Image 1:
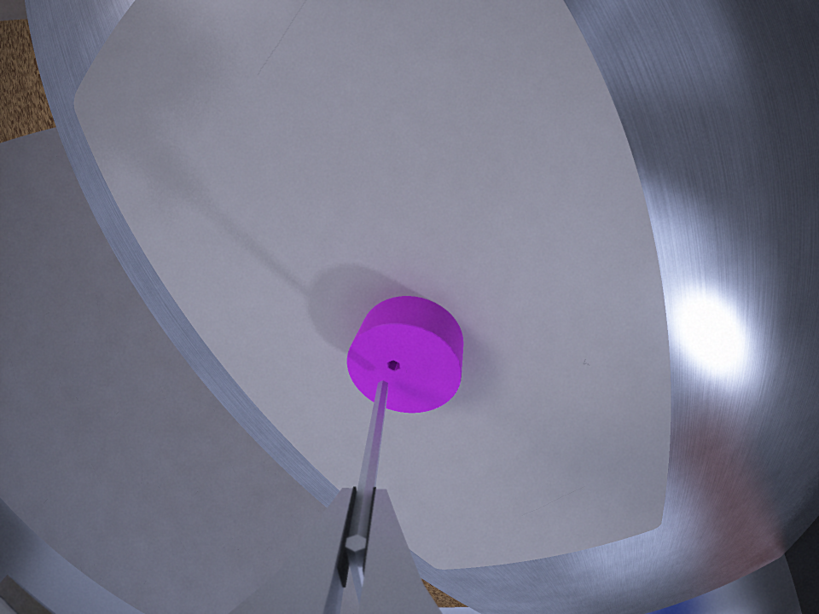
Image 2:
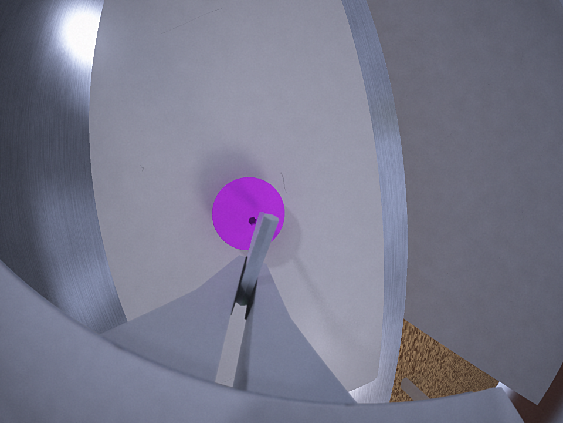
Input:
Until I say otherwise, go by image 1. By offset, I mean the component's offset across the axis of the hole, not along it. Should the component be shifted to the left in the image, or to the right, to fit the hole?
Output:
It should be shifted to the right.
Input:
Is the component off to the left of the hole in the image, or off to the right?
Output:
It's off to the left.
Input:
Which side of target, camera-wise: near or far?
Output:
Far.
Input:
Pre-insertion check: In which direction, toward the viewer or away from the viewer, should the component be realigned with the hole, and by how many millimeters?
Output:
Toward the viewer, 6 mm
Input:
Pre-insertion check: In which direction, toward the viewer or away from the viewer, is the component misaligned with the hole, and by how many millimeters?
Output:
Away from the viewer, 6 mm
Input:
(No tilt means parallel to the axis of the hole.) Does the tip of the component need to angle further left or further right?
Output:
Further right
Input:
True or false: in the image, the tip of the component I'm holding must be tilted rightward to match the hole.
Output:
True
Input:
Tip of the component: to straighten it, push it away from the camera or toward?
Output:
Toward
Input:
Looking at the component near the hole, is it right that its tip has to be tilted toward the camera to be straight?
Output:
Yes
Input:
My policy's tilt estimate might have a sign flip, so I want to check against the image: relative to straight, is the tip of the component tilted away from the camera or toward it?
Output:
The tip is tilted away from the camera.
